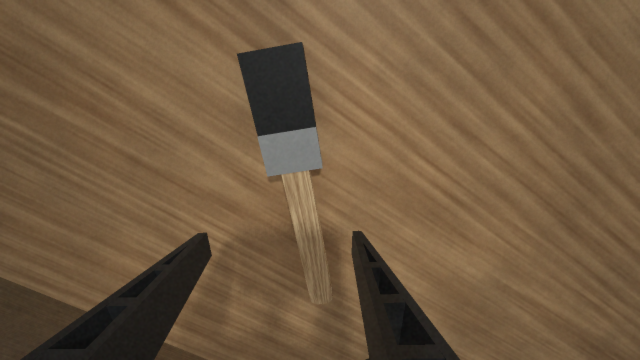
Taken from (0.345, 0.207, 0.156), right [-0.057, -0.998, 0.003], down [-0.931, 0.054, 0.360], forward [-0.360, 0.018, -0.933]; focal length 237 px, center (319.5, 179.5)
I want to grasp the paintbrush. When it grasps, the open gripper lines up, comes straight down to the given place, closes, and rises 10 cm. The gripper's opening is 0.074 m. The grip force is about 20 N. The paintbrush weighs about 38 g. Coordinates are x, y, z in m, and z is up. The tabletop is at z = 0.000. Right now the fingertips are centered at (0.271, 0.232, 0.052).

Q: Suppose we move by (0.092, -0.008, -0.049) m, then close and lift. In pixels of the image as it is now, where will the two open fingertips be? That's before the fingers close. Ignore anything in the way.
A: (224, 57) and (353, 55)

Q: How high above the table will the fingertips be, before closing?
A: 0.004 m

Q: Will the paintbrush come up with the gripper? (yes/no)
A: yes
